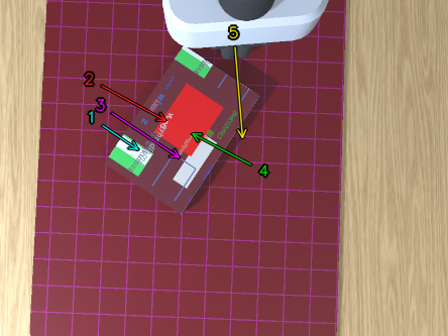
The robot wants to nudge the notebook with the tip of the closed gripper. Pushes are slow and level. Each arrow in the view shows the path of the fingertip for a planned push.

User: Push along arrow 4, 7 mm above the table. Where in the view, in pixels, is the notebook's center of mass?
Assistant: [182, 129]

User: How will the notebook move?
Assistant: It slides along with almost no turn.
